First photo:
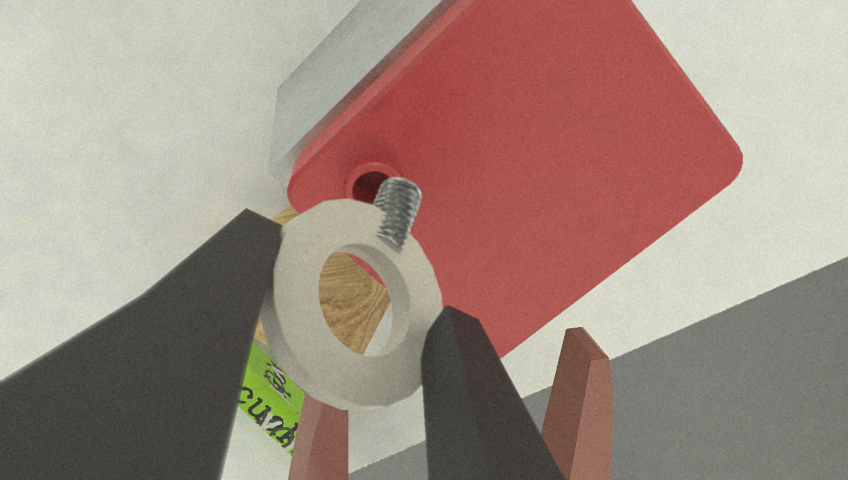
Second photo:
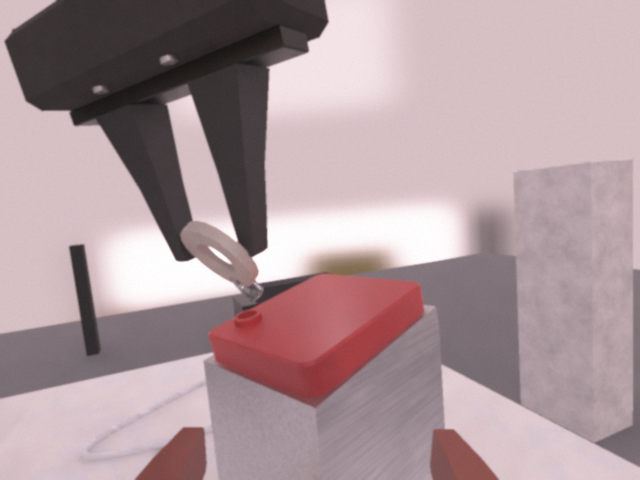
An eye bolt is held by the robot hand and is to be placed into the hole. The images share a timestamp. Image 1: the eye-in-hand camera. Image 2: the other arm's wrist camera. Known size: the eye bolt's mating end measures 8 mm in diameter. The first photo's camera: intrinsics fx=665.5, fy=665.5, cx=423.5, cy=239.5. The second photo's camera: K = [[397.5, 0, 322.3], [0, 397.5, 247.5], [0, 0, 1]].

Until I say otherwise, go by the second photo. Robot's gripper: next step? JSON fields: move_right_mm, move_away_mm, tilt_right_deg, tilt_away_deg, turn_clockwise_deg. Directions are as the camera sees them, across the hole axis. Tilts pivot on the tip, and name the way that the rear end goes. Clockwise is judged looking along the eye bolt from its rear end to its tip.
{"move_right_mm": -5.6, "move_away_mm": -2.0, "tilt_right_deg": 23, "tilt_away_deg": 20, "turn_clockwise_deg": 0}
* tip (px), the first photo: (401, 191)
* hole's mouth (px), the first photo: (374, 191)
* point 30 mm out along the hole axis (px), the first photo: (374, 269)
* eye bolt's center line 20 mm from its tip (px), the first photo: (367, 277)
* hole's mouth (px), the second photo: (247, 314)
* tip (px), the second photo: (255, 293)
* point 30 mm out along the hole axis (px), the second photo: (228, 247)
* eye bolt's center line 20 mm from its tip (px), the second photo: (227, 263)
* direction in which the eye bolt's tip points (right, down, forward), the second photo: [0.46, 0.67, 0.58]
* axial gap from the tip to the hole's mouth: 7.2 mm
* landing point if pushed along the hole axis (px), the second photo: (259, 309)
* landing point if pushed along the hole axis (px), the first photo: (400, 176)
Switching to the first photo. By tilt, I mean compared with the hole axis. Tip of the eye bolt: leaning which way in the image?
Right
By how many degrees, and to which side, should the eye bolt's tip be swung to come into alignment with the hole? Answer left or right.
18.9 degrees, left
